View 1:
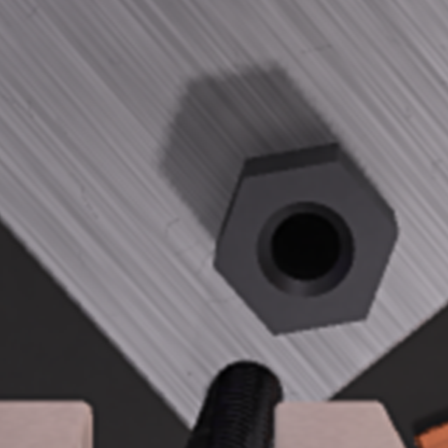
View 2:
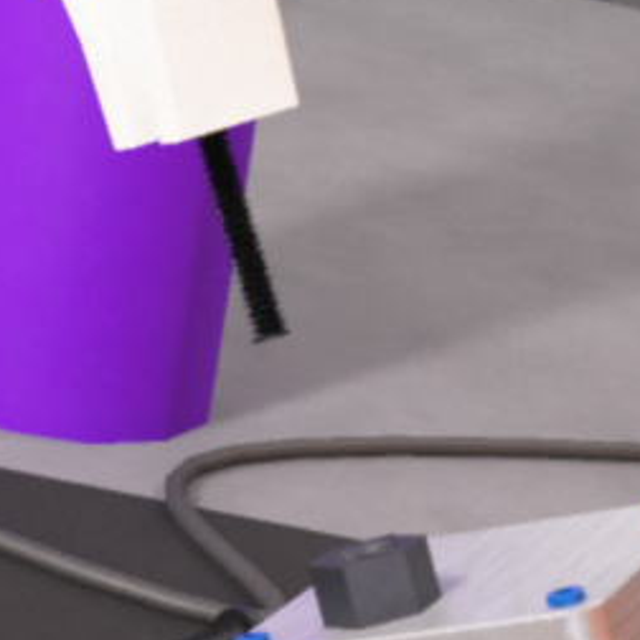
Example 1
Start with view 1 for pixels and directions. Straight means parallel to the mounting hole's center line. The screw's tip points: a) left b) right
b

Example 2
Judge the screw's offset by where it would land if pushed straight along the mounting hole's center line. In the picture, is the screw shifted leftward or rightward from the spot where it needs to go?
It's shifted leftward.

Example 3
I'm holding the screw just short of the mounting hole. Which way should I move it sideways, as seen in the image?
Right.

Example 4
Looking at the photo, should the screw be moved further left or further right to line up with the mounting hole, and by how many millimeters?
Further right, 4.8 mm

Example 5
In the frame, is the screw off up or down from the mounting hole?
down

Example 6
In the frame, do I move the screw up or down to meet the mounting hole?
up
